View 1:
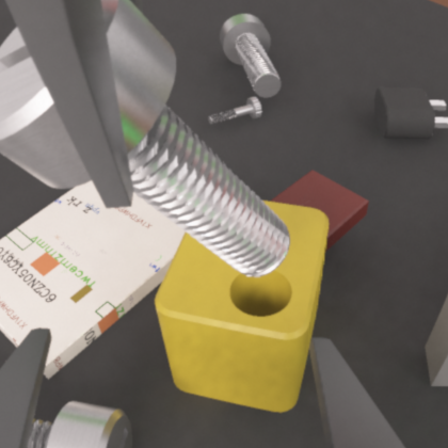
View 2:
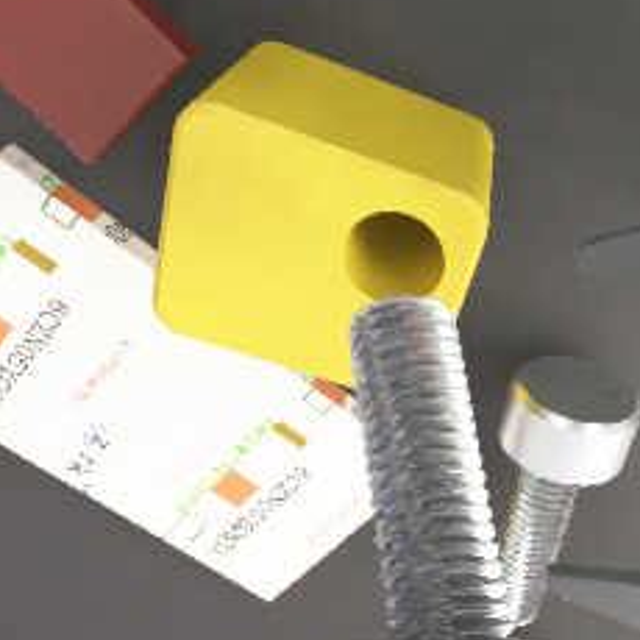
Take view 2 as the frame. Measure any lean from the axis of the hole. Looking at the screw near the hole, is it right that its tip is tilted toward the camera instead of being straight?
Yes
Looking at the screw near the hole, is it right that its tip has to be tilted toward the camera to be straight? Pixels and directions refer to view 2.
No
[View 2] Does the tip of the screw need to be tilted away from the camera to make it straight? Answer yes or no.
yes
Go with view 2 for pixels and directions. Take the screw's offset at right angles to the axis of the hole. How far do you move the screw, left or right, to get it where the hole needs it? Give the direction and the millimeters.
4 mm left
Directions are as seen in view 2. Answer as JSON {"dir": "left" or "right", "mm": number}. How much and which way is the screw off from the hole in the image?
{"dir": "right", "mm": 4}
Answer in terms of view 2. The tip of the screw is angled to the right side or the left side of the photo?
It is angled to the left side.
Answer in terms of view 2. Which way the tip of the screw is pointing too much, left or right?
It points too much to the left.
